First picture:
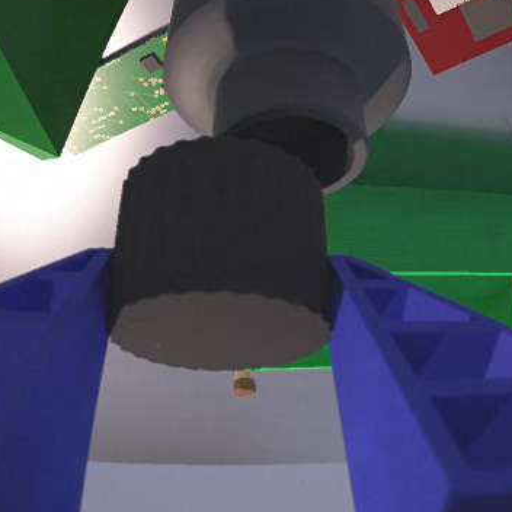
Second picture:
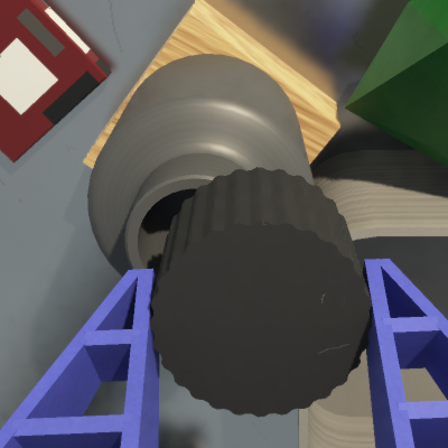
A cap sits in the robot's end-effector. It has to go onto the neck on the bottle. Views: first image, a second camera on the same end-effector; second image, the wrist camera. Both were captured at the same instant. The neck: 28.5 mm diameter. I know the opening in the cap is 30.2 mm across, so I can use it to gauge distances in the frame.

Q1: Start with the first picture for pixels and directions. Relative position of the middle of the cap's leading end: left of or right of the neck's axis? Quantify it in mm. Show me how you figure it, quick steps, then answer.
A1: Leading end at [222, 200], neck at [290, 159]
Gap along the axis ≈ 8.7 mm
Pushed straight on, it lands at [224, 159]
Its miss has a component of 66.3 px left
Scale that way ≈ 5.57 px/mm
Offset = 66.3 / 5.57 = 11.9 mm
=> Left, 11.9 mm

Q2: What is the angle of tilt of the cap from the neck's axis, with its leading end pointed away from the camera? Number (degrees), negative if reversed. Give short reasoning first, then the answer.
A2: If it were straight, the cap would be seen about 56° from end-on
It's seen about 56° from end-on
Its rear end leans 56 - 56 = 0°
=> 0
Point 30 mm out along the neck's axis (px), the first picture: [295, 314]
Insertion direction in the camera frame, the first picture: [-0.03, -0.89, 0.45]
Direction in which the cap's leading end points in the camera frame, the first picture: [-0.03, -0.89, 0.45]
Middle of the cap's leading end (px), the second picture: [258, 256]
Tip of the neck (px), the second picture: [197, 244]
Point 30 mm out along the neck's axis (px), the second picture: [187, 321]
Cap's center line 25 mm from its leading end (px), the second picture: [261, 323]
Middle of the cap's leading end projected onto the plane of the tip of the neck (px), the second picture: [257, 237]

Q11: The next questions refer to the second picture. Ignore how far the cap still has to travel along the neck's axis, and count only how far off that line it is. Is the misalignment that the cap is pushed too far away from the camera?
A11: No

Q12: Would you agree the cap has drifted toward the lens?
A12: Yes
